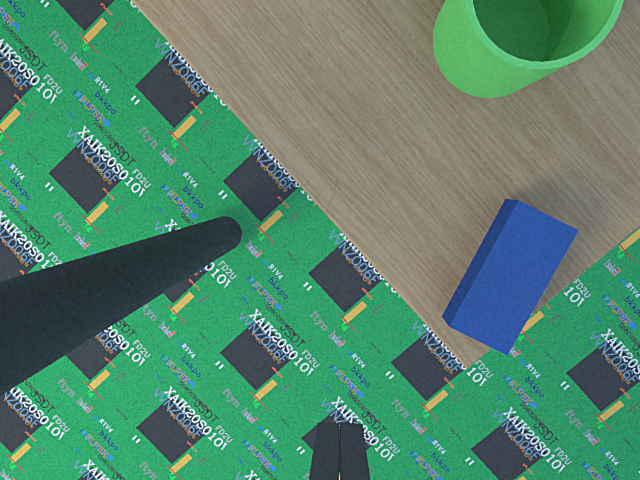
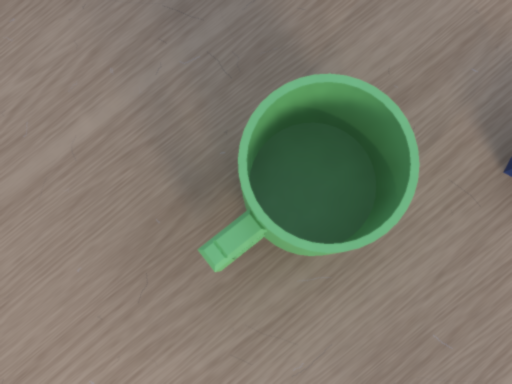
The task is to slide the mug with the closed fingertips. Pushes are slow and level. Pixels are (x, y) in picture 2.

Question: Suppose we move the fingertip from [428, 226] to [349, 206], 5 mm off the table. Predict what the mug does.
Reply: It slides along with almost no turn.
